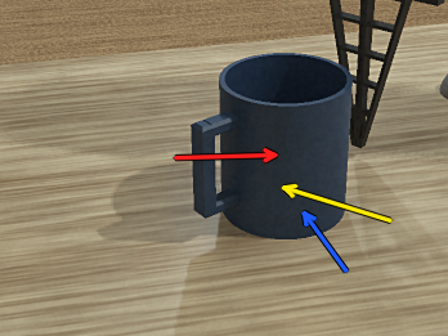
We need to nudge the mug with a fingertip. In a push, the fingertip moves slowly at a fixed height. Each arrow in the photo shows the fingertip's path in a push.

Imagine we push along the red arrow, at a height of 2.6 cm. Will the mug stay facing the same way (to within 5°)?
No
